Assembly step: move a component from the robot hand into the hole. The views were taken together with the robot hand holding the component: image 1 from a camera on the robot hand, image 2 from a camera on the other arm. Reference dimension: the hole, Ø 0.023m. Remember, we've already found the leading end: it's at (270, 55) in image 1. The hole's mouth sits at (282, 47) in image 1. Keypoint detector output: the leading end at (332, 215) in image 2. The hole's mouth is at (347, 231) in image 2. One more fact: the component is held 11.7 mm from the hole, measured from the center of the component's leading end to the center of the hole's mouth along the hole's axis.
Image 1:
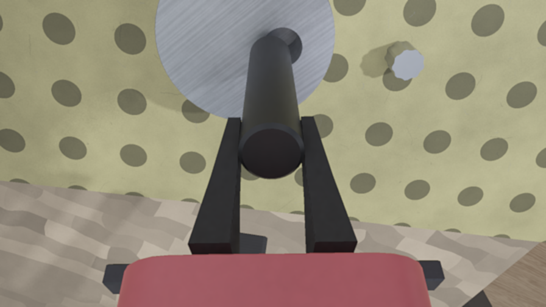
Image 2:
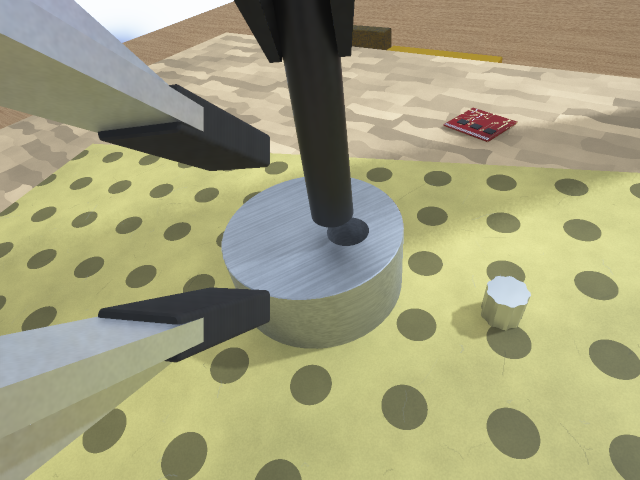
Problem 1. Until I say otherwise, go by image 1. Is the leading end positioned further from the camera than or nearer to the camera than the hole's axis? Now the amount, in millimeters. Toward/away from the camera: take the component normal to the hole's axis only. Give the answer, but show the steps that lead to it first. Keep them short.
Image 1: leading end at (270, 55), hole at (282, 47)
Image 2: leading end at (332, 215), hole at (347, 231)
Let g be the gap along the axis, d the offset away from image 1's camera, and s the offset to the right in image 1
s ≈ -7.1 mm
In image 1 it looks 3.1 mm out along the axis: 0.29 g + 0.96 d + 0.05 s = 3.1
In image 2 it looks 9.1 mm out along the axis: 0.74 g - 0.67 d - 0.07 s = 9.1
Solving: g = 11.7 mm, d = 0.1 mm
=> 0.1 mm further
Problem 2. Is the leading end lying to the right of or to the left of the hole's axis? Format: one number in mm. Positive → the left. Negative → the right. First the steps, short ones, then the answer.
Leading end at (270, 55), hole at (282, 47)
Gap along the axis ≈ 11.7 mm
Pushed straight in, it lands at (269, 48)
Its miss has a component of 12.5 px to the left
Scale that way ≈ 1.75 px/mm
Offset = 12.5 / 1.75 = 7.1 mm
=> 7.1
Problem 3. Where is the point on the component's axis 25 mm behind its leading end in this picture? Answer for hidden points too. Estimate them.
(270, 71)
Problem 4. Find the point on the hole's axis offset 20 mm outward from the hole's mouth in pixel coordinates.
(283, 59)
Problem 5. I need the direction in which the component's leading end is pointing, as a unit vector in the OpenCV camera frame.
[0.00, -0.51, 0.86]
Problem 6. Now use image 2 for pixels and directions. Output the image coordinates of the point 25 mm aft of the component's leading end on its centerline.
(327, 175)
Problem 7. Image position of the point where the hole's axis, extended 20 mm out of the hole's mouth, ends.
(344, 202)
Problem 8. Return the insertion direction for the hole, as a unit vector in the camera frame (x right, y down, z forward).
[0.12, 0.72, 0.68]
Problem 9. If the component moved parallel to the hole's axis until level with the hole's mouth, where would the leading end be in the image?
(334, 231)
